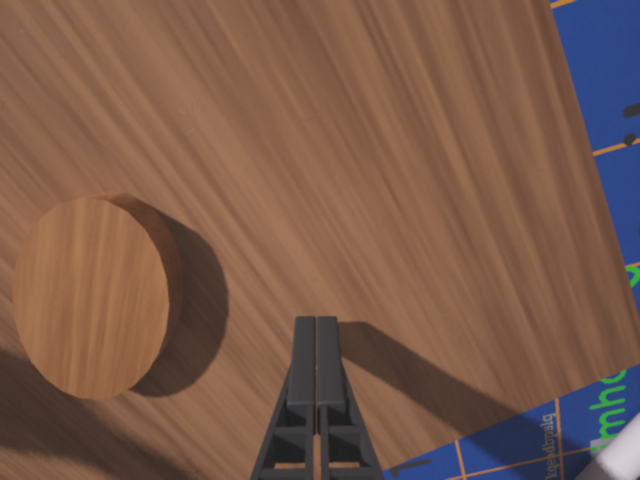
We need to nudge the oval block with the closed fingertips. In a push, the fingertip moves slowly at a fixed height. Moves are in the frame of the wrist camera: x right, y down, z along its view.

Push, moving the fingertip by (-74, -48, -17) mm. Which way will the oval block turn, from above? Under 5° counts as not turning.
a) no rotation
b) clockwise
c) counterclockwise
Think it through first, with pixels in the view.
The push goes from (316, 329) to (113, 211).
In the view, it goes mostly left.
The center of mass is at (102, 301). Projected to the push's height, it's at (98, 304).
The push's line passes above the center of mass.
Pushing left, above the center of mass, turns it counterclockwise.
Answer: c

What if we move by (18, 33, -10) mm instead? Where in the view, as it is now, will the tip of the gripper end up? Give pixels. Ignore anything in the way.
(361, 422)
